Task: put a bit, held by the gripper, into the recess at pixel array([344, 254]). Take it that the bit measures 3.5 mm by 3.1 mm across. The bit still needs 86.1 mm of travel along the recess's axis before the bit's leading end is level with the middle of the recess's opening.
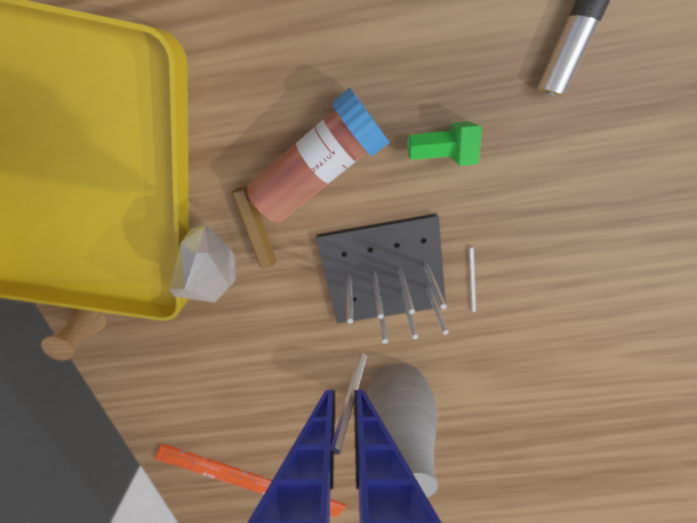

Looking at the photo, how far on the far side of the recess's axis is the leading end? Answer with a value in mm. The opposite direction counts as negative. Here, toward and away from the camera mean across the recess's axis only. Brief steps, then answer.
Leading end at (362, 355), recess at (344, 254)
Gap along the axis ≈ 86.1 mm
Pushed straight in, it lands at (357, 263)
Its miss has a component of 9.5 px further from the camera
Scale that way ≈ 1.37 px/mm
Offset = 9.5 / 1.37 = 6.9 mm
Answer: 6.9

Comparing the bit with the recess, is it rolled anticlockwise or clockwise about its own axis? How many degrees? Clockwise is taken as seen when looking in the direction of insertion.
Can't tell exactly from this view: somewhere between 39 deg clockwise and 8 deg anticlockwise. A closer look or another angle would help.

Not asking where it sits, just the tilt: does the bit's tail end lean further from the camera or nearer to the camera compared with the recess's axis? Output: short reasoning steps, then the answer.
If it were straight, the bit would be seen about 42° from end-on
It's seen about 35° from end-on
Its tail end leans 42 - 35 = 7° nearer to the camera, so its leading end points further from the camera
Answer: nearer

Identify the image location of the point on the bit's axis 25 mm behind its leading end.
(351, 393)
